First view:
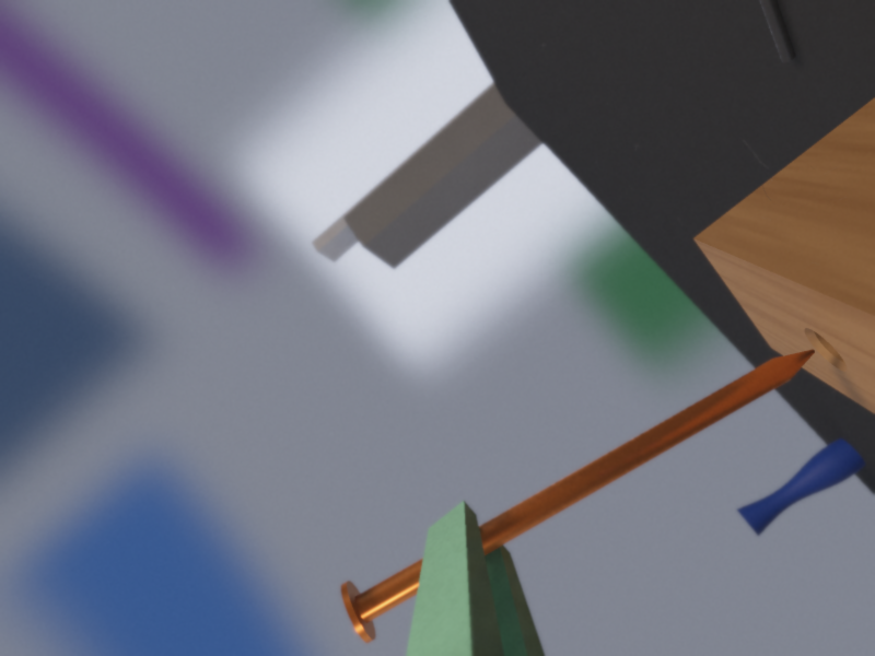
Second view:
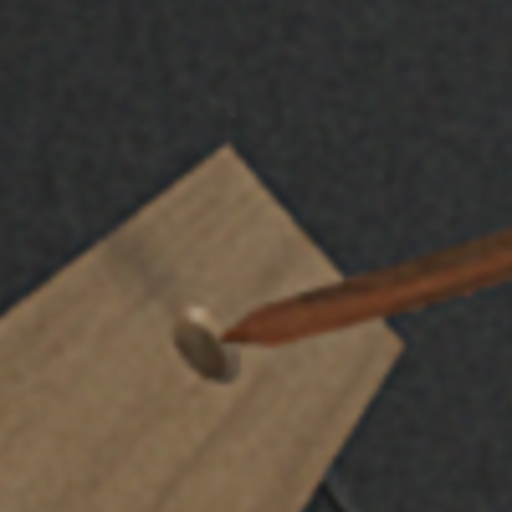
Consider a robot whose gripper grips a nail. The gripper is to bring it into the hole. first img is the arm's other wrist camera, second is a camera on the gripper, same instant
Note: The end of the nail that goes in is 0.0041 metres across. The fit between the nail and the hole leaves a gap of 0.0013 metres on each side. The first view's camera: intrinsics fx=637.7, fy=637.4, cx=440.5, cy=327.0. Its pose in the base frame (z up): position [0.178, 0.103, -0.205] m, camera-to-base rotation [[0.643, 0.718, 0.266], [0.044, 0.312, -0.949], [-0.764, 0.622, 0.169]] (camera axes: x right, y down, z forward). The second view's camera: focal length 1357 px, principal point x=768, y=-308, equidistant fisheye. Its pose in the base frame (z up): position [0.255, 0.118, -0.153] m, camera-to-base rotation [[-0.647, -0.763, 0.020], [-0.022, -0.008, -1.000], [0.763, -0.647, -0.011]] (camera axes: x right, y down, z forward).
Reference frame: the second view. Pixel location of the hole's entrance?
x=205, y=344
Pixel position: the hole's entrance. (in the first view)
x=825, y=349
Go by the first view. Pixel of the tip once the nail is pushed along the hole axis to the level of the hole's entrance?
x=821, y=345
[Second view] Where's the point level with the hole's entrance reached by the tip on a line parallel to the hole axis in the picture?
x=212, y=345
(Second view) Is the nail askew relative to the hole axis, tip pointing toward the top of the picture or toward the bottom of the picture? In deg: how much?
15° up
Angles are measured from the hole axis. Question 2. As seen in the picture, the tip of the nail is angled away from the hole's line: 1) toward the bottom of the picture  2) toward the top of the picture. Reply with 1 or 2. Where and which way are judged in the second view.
2
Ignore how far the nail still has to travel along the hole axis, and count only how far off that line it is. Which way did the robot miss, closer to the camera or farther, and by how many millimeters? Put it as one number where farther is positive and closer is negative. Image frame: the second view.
+1 mm
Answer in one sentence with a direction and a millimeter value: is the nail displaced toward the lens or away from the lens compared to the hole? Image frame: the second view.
It is displaced 1 mm away from the lens.
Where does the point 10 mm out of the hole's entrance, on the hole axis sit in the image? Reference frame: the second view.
x=274, y=291
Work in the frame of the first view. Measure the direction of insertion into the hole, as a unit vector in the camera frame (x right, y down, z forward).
[0.76, -0.62, -0.17]
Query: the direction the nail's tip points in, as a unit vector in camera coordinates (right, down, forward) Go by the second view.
[-0.88, 0.43, 0.20]
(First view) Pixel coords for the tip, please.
x=813, y=350
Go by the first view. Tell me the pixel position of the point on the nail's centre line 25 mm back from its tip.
x=677, y=428
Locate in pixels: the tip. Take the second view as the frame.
x=221, y=338
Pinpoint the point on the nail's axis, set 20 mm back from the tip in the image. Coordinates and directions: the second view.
x=384, y=292
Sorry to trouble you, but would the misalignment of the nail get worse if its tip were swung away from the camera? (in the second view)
Yes
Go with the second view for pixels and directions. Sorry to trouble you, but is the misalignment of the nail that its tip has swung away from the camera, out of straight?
Yes
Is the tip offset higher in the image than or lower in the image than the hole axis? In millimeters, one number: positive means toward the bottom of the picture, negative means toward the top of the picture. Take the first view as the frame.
-1
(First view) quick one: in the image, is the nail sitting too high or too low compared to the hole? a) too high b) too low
a
